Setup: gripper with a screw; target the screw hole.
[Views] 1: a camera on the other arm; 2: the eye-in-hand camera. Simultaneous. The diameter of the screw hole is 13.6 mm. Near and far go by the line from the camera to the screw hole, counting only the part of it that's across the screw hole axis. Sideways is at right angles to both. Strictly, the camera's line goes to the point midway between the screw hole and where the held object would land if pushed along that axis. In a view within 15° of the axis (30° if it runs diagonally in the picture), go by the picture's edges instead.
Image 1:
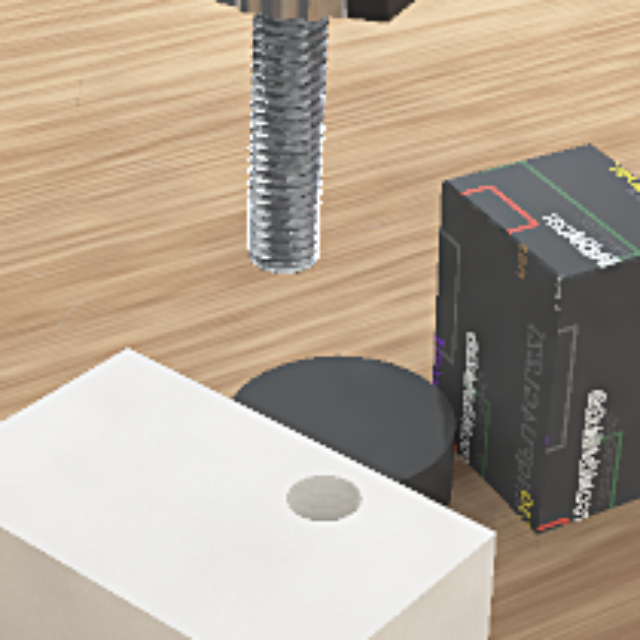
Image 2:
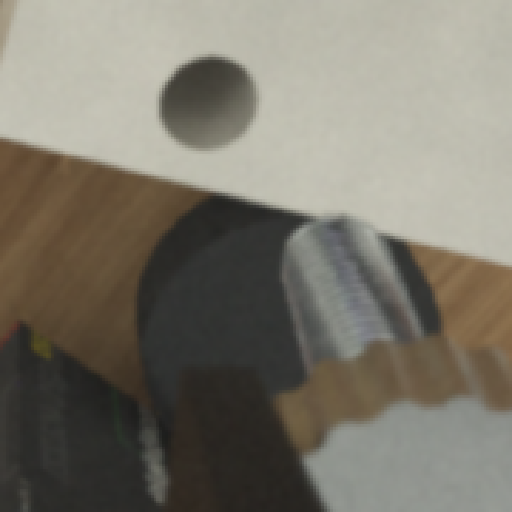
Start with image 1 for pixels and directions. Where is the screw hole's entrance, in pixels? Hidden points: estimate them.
(324, 498)
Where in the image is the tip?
(282, 257)
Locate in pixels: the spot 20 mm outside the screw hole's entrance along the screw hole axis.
(323, 406)
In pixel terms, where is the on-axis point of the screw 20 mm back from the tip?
(286, 147)
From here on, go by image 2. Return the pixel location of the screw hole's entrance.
(208, 104)
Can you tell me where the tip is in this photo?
(333, 259)
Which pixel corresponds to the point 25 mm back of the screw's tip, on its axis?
(368, 361)
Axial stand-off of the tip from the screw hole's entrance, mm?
44.2 mm
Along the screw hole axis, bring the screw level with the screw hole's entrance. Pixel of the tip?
(275, 135)
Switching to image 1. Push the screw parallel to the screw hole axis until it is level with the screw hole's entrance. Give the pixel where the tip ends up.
(287, 470)
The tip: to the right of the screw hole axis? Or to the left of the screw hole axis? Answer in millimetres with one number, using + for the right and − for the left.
-6.6
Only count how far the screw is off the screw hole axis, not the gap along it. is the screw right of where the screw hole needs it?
no
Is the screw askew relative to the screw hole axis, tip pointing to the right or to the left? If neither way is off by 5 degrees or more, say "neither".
neither
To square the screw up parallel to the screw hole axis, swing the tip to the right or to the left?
Right
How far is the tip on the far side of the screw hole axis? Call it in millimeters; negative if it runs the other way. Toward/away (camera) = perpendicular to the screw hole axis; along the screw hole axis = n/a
8.2
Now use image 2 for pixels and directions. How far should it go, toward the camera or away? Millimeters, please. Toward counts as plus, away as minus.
+8.2 mm
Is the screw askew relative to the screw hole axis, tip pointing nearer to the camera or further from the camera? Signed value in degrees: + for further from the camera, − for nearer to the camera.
0
